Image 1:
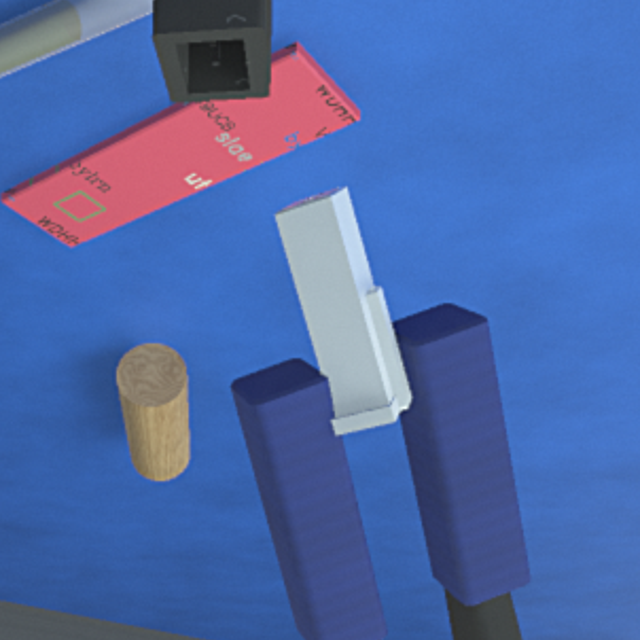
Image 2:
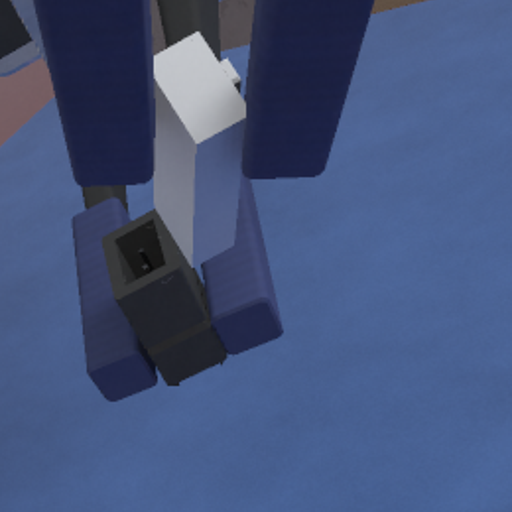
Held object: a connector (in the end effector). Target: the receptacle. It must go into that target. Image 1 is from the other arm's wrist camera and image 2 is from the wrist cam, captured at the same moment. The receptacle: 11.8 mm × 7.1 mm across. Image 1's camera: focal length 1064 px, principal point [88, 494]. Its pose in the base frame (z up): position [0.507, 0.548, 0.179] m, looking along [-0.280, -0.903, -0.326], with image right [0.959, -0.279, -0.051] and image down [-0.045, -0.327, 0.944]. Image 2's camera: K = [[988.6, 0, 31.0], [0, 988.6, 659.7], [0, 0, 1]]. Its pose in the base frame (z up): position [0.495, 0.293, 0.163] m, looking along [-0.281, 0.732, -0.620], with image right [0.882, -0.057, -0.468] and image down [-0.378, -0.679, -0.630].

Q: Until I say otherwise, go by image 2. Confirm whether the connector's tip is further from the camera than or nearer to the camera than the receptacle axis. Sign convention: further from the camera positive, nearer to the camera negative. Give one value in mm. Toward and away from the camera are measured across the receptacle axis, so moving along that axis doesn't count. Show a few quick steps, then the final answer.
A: Image 2: leading end at [193, 227], receptacle at [139, 251]
Image 1: leading end at [311, 198], receptacle at [214, 67]
Let g be the gap along the axis, d the offset away from image 2's camera, and s the offset to the right in image 2
s ≈ 8.7 mm
In image 2 it looks -1.3 mm out along the axis: 0.8 g + 0.6 d - 0.02 s = -1.3
In image 1 it looks 14.7 mm out along the axis: 0.9 g - 0.43 d - 0.1 s = 14.7
Solving: g = 10.0 mm, d = -15.2 mm
Answer: -15.2
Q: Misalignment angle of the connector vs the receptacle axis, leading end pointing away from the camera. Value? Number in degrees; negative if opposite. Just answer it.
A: 24
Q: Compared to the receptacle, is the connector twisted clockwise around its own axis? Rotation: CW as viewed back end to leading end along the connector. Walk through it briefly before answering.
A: Across its leading end, its midline runs from [173, 238] to [214, 215]
Matched to the receptacle, that would run from [170, 233] to [216, 220]
So it's rolled about 14° anticlockwise
Answer: No
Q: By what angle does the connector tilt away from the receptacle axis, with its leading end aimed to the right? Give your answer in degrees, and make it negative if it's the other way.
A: -14
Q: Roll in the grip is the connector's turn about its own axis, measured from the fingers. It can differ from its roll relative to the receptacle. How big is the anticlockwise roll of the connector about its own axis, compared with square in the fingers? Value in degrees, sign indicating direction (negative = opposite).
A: 30
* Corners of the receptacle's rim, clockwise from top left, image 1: [174, 43], [243, 38], [250, 90], [187, 93]
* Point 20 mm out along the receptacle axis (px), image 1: [209, 247]
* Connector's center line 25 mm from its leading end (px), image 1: [367, 395]
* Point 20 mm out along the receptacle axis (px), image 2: [84, 152]
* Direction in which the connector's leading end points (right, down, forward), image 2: [0.14, 0.16, 0.98]
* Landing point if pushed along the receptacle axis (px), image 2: [217, 276]
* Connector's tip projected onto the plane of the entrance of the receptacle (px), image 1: [312, 117]
